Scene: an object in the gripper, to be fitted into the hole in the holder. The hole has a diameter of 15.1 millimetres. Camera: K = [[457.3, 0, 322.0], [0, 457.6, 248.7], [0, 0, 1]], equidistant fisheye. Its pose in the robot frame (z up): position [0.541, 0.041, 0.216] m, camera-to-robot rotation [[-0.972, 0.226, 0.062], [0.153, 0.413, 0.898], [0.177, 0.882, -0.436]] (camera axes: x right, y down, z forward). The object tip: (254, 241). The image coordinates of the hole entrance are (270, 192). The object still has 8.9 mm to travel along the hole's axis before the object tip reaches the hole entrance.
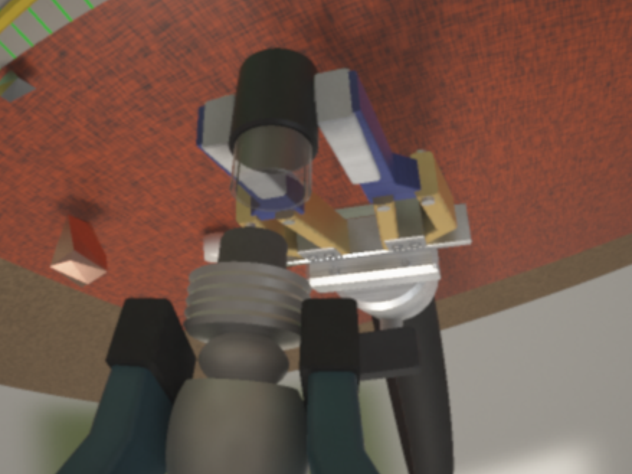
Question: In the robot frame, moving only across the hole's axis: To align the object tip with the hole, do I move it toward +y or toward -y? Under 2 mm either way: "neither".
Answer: -y
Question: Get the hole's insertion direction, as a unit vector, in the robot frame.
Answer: [-0.17, 0.00, -0.98]
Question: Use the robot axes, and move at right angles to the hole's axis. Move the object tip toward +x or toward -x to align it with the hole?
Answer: -x
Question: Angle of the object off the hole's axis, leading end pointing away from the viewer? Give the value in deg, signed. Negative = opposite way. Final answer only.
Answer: 0
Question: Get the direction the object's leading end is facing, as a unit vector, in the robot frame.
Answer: [-0.21, 0.00, -0.98]
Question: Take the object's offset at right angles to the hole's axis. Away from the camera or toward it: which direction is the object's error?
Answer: Away from the camera.
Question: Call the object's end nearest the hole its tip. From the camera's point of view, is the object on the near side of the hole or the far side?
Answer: The far side.
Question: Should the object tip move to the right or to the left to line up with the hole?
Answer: Right
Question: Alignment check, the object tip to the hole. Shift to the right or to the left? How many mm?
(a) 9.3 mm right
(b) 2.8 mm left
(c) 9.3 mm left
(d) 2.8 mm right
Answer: d
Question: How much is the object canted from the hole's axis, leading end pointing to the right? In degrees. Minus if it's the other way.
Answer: 2
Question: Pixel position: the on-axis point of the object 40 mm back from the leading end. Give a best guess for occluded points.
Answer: (239, 431)
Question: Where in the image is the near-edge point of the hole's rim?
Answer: (272, 172)
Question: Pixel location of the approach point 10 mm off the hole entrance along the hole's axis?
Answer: (268, 234)
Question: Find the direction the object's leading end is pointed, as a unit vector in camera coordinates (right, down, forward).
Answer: [0.03, -0.91, 0.42]
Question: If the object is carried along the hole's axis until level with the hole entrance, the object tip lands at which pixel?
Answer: (256, 205)
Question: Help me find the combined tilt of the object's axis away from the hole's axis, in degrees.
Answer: 2°
